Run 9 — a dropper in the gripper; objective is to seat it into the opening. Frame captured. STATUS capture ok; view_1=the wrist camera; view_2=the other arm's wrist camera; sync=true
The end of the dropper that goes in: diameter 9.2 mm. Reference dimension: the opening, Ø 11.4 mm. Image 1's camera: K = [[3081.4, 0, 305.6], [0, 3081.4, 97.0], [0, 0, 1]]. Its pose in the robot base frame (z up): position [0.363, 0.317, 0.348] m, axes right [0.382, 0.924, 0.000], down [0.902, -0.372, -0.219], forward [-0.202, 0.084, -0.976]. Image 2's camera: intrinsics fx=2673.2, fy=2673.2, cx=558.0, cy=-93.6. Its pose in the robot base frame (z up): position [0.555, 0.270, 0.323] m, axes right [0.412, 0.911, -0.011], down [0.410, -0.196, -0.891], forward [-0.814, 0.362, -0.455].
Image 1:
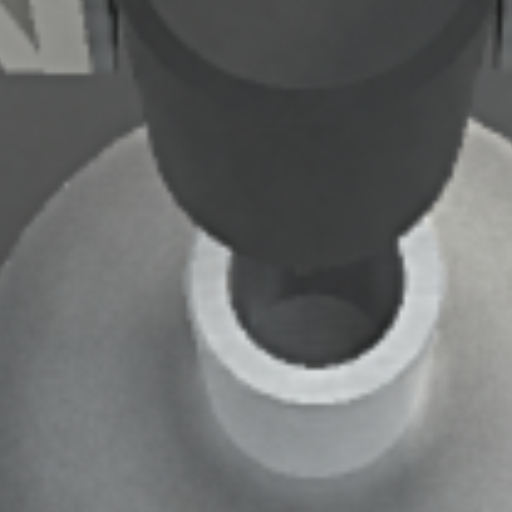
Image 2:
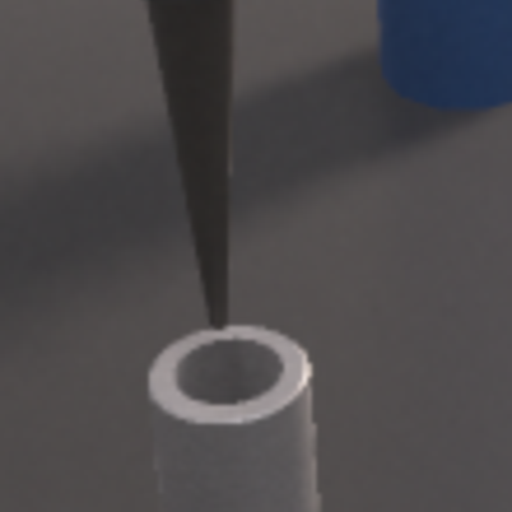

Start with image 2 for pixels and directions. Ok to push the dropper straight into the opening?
Yes. It's lined up and straight, so guide it straight in.
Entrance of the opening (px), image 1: (316,279)
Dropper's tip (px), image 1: (306,260)
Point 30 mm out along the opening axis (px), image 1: (318,189)
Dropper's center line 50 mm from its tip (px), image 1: (306,78)
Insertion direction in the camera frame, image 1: [0.00, 0.22, 0.98]
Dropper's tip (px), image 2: (218,325)
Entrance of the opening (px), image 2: (228,371)
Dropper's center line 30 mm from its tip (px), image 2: (197,74)
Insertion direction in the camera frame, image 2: [0.01, 0.89, 0.45]
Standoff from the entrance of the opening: 5.7 mm
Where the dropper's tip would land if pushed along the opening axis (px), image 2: (222,370)
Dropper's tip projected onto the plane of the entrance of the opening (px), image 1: (306,275)
